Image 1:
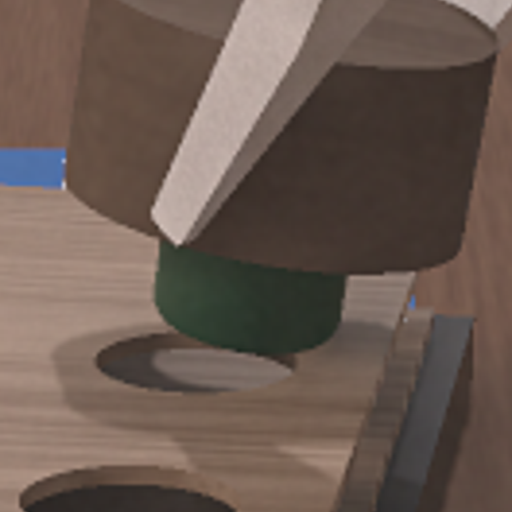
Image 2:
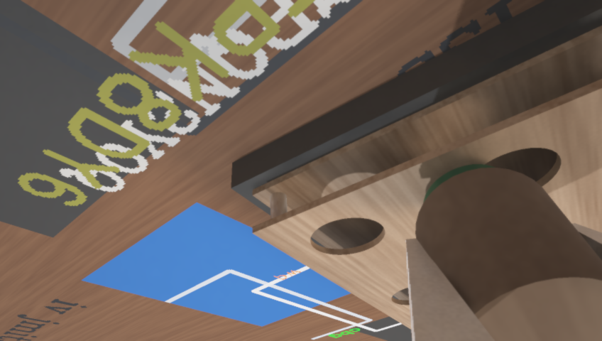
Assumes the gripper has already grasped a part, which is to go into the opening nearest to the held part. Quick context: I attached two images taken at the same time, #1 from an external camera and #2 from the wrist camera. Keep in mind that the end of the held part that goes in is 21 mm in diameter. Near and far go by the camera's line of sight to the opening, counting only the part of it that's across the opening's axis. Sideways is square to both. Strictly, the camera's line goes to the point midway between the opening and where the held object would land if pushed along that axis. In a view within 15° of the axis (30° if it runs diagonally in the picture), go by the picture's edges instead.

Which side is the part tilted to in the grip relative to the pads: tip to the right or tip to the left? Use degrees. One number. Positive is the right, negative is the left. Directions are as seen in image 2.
-2

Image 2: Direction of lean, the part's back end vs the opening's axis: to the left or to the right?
right

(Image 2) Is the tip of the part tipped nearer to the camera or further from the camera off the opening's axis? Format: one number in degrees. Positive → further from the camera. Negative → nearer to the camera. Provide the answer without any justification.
9
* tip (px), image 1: (245, 314)
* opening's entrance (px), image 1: (196, 361)
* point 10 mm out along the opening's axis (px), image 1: (198, 273)
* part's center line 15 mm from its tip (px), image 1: (265, 192)
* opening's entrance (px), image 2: (512, 177)
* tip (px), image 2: (463, 194)
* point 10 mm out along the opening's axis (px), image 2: (530, 211)
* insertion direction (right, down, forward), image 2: [-0.07, -0.78, 0.62]
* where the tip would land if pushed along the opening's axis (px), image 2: (460, 188)
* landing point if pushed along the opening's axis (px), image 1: (245, 331)

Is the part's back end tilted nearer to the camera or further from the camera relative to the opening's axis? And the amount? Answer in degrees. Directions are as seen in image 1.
8° nearer

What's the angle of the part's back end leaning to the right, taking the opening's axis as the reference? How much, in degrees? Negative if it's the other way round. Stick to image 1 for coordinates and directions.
8

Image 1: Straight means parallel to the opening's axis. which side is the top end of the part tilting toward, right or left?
right
